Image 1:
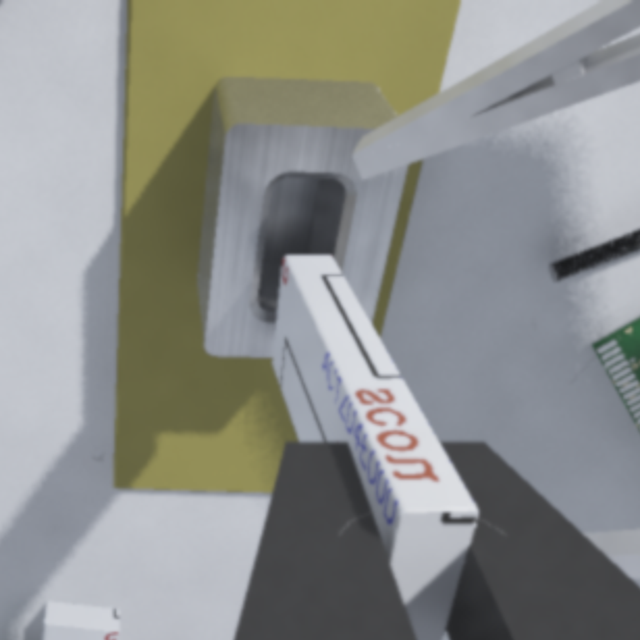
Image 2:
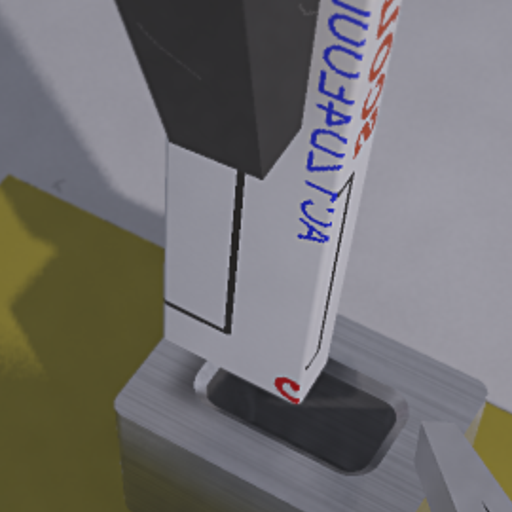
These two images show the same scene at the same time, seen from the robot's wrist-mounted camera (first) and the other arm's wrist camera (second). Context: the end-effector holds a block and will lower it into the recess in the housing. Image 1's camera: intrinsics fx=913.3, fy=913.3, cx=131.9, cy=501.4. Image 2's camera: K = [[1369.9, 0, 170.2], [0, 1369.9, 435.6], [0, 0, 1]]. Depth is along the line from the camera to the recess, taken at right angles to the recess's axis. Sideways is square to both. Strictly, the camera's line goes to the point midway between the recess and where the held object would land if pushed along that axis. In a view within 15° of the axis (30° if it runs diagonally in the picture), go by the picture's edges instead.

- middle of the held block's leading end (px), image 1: (301, 312)
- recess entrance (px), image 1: (301, 252)
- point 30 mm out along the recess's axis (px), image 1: (333, 351)
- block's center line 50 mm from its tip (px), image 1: (384, 498)
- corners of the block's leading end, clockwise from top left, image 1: (282, 255), (333, 254), (318, 364), (272, 365)
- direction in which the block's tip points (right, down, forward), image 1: [-0.04, -0.59, 0.81]
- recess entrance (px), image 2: (300, 397)
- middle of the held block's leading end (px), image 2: (244, 348)
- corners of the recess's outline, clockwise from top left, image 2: (245, 326), (405, 404), (359, 473), (197, 390)
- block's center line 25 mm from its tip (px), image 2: (258, 219)
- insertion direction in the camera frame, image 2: [0.03, 0.54, 0.84]
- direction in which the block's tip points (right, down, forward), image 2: [-0.01, 0.48, 0.88]
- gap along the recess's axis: 5.1 mm
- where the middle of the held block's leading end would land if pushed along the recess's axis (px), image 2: (243, 373)
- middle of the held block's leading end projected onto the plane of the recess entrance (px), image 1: (296, 297)
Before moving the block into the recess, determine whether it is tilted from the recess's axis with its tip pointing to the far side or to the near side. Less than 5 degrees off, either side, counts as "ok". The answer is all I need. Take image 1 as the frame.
ok
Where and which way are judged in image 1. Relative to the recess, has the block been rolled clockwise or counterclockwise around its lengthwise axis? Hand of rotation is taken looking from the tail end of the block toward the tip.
counterclockwise
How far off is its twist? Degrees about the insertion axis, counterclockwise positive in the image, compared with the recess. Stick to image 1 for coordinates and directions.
+2
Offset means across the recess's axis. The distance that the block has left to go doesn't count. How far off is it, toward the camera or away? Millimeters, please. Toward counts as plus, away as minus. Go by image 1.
-7.3 mm
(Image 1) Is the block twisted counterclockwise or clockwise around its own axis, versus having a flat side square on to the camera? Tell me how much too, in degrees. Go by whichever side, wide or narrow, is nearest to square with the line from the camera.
clockwise, 27 degrees
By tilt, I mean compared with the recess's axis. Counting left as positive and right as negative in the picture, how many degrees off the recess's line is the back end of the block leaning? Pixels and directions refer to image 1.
-3°
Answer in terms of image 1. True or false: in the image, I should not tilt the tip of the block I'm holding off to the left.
True
